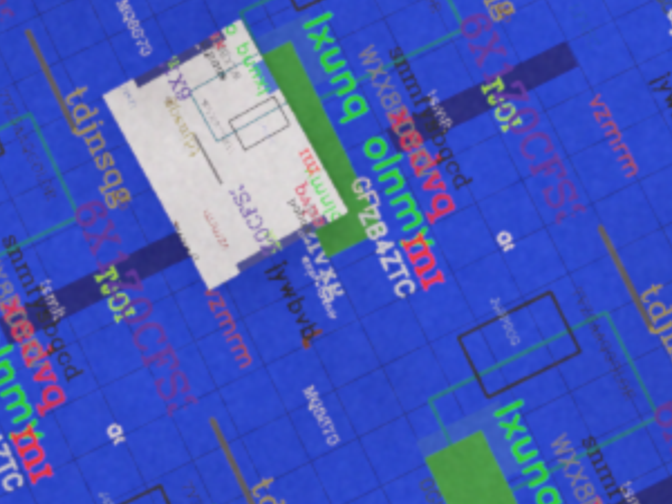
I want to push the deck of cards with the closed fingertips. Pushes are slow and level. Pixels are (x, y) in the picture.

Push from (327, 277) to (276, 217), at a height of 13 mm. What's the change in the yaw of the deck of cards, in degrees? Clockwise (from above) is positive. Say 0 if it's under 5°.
0
